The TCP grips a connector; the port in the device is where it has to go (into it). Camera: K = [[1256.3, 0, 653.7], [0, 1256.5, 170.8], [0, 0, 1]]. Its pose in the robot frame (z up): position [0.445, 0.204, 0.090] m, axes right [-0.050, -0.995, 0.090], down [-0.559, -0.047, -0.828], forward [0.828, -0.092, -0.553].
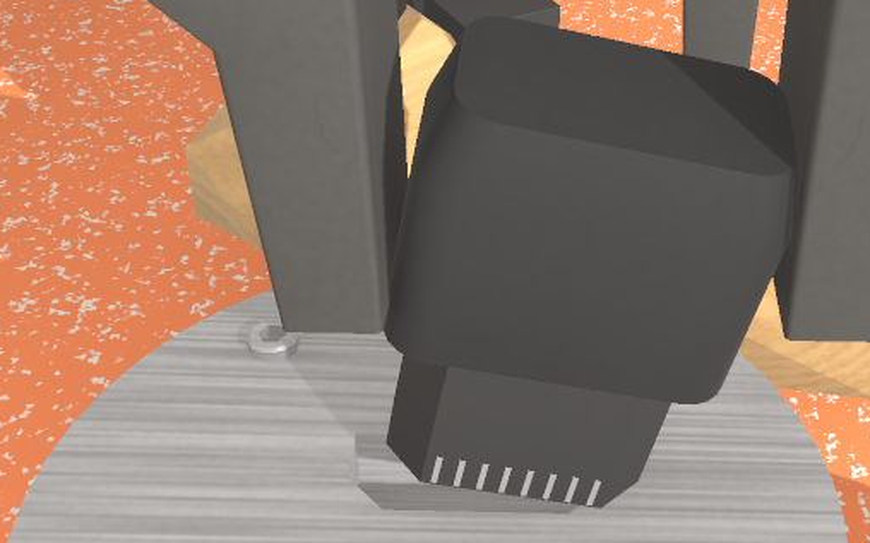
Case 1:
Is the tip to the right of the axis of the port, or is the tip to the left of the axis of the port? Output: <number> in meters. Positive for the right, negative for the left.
0.003

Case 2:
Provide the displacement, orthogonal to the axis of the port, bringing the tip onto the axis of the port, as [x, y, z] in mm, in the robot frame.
[-0.1, 3.0, 0.0]

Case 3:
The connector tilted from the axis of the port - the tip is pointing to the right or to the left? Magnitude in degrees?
left, 9°

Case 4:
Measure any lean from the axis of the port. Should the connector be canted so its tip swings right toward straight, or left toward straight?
Right

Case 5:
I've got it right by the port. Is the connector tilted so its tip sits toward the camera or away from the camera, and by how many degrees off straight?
Tip away from the camera, 7°

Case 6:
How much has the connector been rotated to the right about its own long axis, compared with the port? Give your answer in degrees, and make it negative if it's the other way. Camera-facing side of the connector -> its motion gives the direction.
-1

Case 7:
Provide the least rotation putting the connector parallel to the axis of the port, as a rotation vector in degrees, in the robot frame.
[-10, 6, 0]

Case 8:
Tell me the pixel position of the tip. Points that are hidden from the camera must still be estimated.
[514, 456]

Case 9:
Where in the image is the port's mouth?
[479, 472]

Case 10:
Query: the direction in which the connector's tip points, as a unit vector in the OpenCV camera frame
[-0.26, 0.74, 0.62]

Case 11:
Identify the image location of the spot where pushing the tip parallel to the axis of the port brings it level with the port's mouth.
[513, 472]

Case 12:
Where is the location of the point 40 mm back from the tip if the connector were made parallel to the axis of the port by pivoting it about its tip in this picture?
[530, 59]
